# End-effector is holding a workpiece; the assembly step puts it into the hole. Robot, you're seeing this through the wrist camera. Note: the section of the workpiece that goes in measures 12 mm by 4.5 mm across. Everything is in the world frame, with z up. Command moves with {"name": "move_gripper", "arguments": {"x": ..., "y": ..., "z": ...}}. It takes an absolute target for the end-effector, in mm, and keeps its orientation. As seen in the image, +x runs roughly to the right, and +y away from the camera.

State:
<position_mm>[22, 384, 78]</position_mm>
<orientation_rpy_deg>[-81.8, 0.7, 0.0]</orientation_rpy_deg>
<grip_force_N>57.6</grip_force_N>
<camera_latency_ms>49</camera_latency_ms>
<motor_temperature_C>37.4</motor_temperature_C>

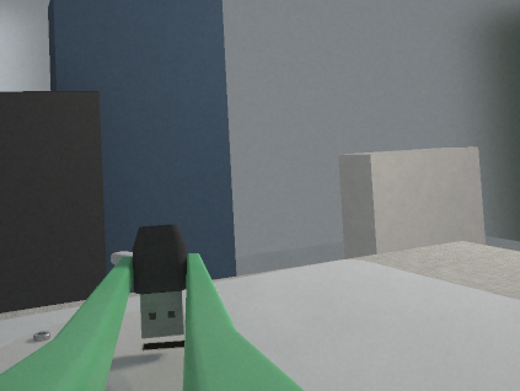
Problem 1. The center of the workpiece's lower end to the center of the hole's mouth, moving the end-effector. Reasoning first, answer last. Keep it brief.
Now at [22, 384, 78]
Move by [0, 5, -4]
x: 22 + 0 = 22
y: 384 + 5 = 389
z: 78 - 4 = 74
So: {"name": "move_gripper", "arguments": {"x": 22, "y": 389, "z": 74}}

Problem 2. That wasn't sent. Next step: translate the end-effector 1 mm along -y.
{"name": "move_gripper", "arguments": {"x": 22, "y": 383, "z": 78}}
